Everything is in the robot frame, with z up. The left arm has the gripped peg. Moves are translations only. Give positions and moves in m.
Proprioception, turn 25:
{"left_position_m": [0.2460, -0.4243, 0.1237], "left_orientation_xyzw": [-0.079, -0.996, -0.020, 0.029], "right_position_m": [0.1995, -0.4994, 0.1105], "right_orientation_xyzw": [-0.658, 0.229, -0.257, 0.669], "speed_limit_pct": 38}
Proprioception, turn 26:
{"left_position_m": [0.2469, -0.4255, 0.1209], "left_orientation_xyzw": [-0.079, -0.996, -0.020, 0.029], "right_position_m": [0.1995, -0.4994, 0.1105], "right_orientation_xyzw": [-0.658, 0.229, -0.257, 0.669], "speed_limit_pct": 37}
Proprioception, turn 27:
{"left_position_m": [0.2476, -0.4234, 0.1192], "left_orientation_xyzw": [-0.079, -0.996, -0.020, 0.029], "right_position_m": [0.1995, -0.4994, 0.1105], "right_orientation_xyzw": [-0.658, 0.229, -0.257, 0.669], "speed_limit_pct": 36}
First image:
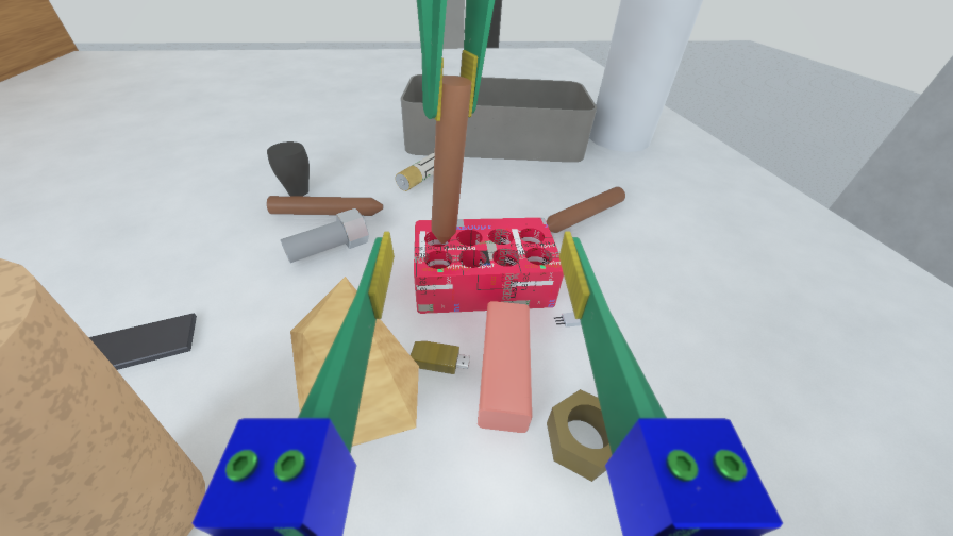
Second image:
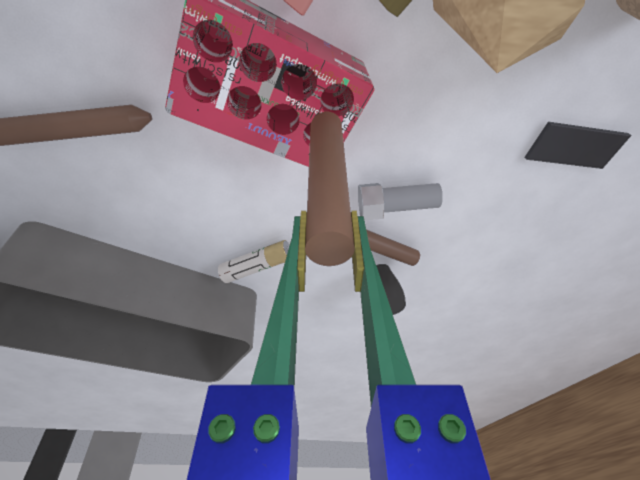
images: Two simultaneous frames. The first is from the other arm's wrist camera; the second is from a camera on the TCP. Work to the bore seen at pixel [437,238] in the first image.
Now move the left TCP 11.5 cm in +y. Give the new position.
[0.2476, -0.3084, 0.1192]
